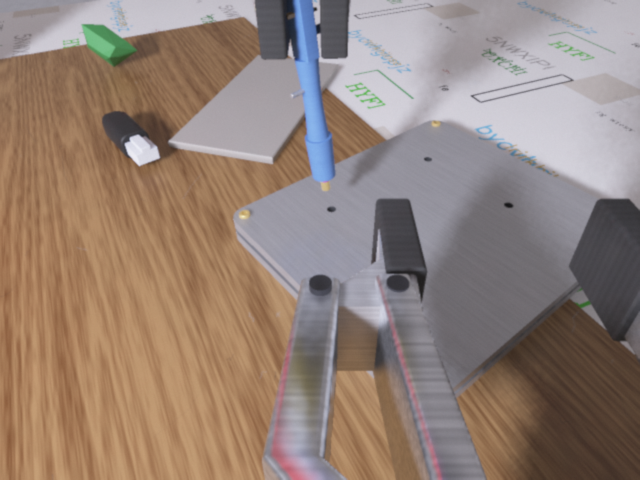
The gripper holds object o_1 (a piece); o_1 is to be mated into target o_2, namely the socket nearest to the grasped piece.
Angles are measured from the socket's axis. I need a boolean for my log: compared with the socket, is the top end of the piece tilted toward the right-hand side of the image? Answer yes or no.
no
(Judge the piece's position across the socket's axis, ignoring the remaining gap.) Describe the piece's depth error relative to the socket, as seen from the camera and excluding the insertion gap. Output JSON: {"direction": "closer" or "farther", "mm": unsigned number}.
{"direction": "closer", "mm": 2}
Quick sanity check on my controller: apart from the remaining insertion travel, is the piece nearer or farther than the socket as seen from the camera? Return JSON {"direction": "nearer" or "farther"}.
{"direction": "nearer"}
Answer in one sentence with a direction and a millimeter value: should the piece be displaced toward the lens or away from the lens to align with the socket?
It should be displaced 2 mm away from the lens.
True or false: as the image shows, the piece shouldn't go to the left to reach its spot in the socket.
True
